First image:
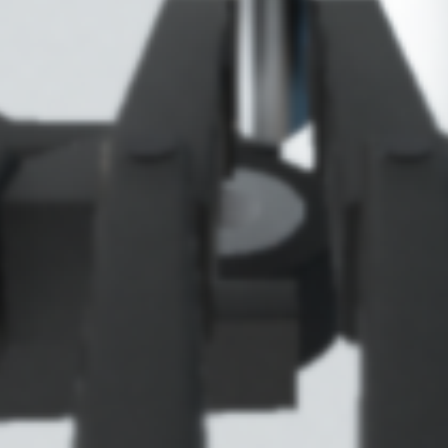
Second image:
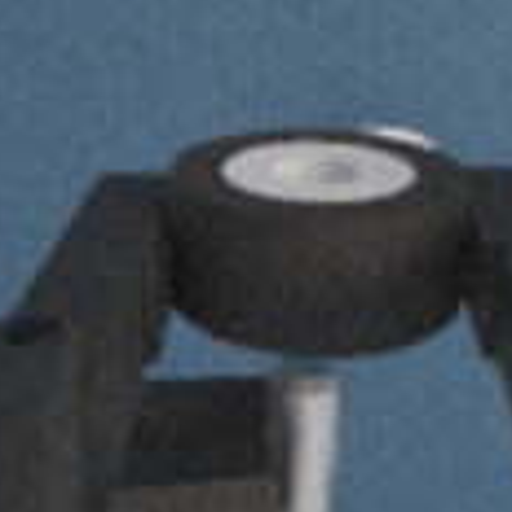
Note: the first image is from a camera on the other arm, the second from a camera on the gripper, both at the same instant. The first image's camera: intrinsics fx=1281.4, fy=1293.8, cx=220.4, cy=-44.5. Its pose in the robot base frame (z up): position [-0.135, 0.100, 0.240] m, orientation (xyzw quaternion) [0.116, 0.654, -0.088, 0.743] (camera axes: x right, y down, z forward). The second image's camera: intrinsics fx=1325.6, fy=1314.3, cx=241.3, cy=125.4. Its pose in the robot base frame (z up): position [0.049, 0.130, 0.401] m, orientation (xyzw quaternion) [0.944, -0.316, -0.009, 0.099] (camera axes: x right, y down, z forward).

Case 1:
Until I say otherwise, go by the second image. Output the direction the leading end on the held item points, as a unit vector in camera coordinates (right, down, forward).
[-0.01, 0.96, 0.27]
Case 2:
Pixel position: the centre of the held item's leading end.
(314, 298)
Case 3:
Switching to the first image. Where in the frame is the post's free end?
(272, 131)
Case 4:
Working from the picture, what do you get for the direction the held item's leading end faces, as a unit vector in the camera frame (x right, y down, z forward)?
[-0.01, -0.93, -0.36]
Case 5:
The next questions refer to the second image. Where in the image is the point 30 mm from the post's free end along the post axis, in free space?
(323, 123)
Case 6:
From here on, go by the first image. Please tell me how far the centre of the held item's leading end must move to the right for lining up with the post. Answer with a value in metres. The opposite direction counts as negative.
0.0062
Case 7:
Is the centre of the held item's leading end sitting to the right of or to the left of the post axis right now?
left
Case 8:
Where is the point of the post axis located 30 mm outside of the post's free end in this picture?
(273, 326)
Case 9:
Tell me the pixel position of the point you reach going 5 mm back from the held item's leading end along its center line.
(224, 242)
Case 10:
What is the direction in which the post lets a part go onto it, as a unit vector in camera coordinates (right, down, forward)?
[-0.02, -0.92, -0.39]
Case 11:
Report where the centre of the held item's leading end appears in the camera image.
(224, 209)
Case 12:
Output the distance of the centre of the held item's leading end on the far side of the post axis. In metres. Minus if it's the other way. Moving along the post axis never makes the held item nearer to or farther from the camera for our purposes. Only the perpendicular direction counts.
0.0001
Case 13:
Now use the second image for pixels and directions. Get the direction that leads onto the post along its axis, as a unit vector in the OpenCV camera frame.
[-0.05, 0.96, 0.27]
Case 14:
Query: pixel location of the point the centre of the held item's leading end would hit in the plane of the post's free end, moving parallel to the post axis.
(307, 390)
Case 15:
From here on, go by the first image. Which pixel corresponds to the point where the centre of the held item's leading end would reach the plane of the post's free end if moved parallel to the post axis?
(223, 131)
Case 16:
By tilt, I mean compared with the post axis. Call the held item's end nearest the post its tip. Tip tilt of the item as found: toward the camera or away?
As found, the tip is tilted 2° away from the camera.
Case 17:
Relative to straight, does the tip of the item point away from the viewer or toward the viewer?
away
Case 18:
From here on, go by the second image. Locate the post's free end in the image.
(306, 366)
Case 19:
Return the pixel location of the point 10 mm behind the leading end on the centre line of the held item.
(316, 213)
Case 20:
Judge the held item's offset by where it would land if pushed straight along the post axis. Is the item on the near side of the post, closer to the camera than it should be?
Yes
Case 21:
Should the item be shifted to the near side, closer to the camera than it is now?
No
